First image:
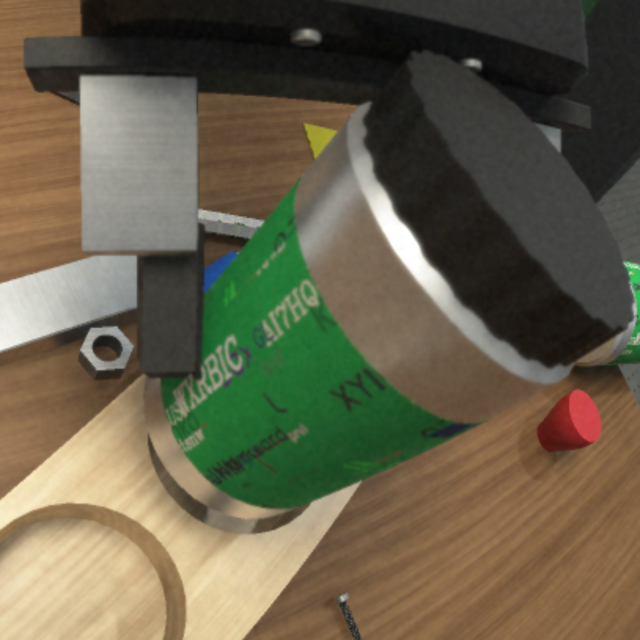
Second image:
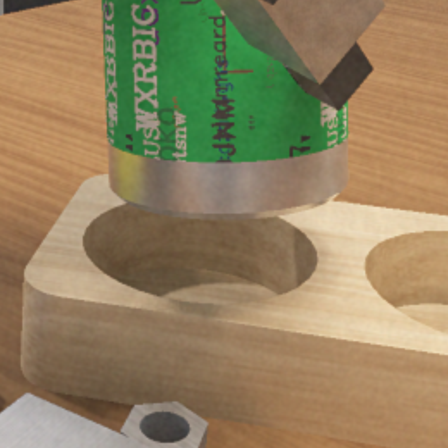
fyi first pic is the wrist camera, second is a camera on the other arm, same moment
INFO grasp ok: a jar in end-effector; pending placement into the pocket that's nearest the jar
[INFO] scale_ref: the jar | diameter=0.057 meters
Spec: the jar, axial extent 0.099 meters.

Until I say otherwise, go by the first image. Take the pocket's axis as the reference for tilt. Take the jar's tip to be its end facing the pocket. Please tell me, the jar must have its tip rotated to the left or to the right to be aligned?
To the right.
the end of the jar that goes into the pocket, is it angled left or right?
left
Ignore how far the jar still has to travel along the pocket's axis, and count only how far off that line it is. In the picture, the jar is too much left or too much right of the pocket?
Too much left
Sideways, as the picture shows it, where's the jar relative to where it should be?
Too far left
